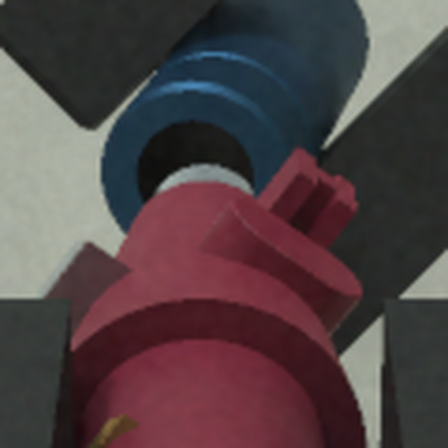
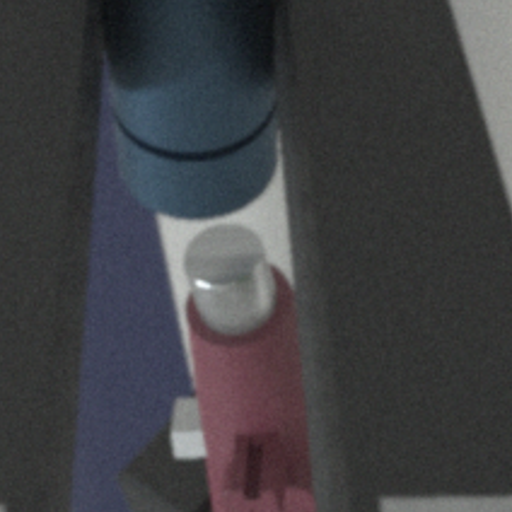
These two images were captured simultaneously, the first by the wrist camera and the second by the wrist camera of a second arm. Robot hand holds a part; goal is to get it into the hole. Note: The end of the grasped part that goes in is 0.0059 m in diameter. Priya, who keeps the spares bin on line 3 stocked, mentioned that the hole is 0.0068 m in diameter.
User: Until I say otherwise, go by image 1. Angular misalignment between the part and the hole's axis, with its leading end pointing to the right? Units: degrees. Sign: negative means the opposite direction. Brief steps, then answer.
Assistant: Leading end at (205, 215)
20 mm back along its center line: (202, 365)
If it were straight, that would be at (129, 334)
The difference has a component of 70.9 px to the right
At about 21.02 px/mm, that's 70.9 / 21.02 = 3.4 mm
Its rear end leans asin(3.4 / 20) = 10° that way, so its leading end points to the left
=> -10

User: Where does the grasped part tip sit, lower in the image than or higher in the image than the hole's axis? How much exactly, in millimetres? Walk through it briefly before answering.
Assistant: Leading end at (205, 215), hole at (195, 178)
Gap along the axis ≈ 8.5 mm
Pushed straight in, it lands at (232, 173)
Its miss has a component of 6.6 px toward the top of the picture
Scale that way ≈ 17.23 px/mm
Offset = 6.6 / 17.23 = 0.4 mm
=> 0.4 mm higher

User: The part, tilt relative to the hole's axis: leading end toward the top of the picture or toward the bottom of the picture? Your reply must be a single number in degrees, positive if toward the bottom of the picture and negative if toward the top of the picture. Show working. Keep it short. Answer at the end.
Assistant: Leading end at (205, 215)
20 mm back along its center line: (202, 365)
If it were straight, that would be at (129, 334)
The difference has a component of 30.6 px toward the bottom of the picture
At about 20.21 px/mm, that's 30.6 / 20.21 = 1.5 mm
Its rear end leans asin(1.5 / 20) = 4° that way, so its leading end points toward the top of the picture
=> -4

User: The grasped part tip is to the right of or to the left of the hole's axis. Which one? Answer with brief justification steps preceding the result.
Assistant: Leading end at (205, 215), hole at (195, 178)
Gap along the axis ≈ 8.5 mm
Pushed straight in, it lands at (232, 173)
Its miss has a component of 37.0 px to the right
Scale that way ≈ 17.57 px/mm
Offset = 37.0 / 17.57 = 2.1 mm
=> right
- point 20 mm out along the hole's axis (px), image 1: (122, 285)
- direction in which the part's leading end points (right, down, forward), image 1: [-0.03, -0.41, 0.91]
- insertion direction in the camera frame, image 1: [0.14, -0.34, 0.93]
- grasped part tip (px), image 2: (222, 253)
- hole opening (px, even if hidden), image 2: (199, 160)
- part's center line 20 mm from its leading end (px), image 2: (276, 415)
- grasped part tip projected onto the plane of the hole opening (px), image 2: (217, 179)
